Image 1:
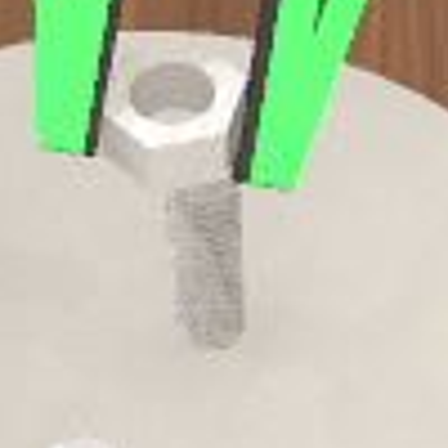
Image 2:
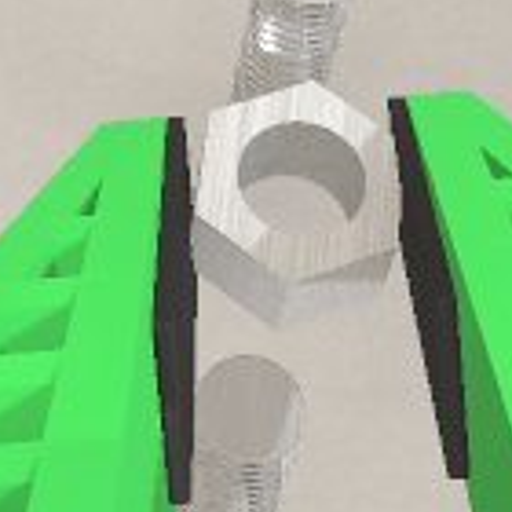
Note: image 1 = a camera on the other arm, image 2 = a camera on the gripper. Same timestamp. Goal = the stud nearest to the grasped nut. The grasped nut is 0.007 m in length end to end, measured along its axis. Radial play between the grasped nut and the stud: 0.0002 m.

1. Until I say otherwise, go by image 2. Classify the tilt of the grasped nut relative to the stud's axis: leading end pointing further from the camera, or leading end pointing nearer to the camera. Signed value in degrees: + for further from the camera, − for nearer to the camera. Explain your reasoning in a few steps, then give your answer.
If it were straight, the grasped nut would be seen about 30° from end-on
It's seen about 30° from end-on
Its rear end leans 30 - 30 = 0°
Answer: 0
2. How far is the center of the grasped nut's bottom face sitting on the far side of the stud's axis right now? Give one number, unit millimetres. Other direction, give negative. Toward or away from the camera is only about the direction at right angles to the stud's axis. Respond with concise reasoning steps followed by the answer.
Image 2: leading end at [288, 231], stud at [250, 406]
Image 1: leading end at [175, 140], stud at [200, 173]
Let g be the gap along the axis, d the offset away from image 2's camera, and s the offset to the right in image 2
s ≈ -0.9 mm
In image 2 it looks 11.2 mm out along the axis: 0.43 g + 0.9 d + 0.01 s = 11.2
In image 1 it looks 3.4 mm out along the axis: 0.66 g - 0.66 d + 0.36 s = 3.4
Solving: g = 12.2 mm, d = 6.6 mm
Answer: 6.6
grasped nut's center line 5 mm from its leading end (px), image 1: [172, 105]
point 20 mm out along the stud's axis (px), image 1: [190, 38]
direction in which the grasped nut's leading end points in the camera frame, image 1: [-0.01, 0.65, 0.76]
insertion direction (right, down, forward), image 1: [0.01, 0.65, 0.76]
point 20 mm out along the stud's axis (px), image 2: [293, 263]
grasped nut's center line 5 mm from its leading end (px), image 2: [298, 192]
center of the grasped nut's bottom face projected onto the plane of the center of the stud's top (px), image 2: [262, 318]
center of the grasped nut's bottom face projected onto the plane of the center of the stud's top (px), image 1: [181, 220]
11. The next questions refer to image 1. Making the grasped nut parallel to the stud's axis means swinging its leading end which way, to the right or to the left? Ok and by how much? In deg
right, 1°
